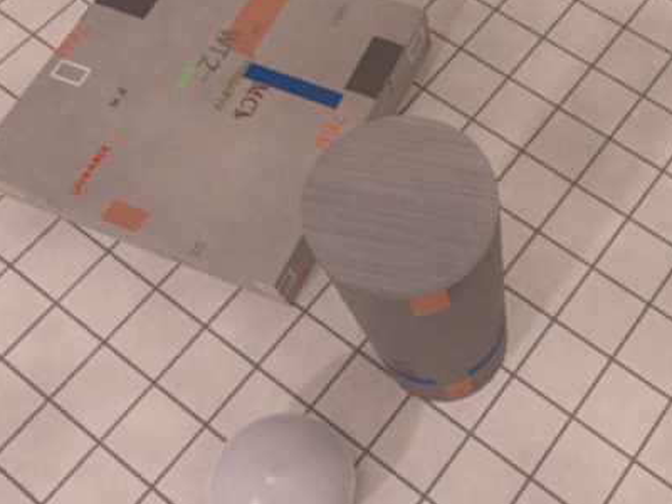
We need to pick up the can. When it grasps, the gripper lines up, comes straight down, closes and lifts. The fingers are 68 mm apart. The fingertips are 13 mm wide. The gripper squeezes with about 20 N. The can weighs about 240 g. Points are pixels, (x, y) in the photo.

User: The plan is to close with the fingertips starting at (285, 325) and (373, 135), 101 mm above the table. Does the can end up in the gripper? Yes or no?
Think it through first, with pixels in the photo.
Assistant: Way in: clear.
The fingers overlap it by 33 mm from their tips.
They meet a corner or a slope.
That's too steep for friction to hold.
Answer: No
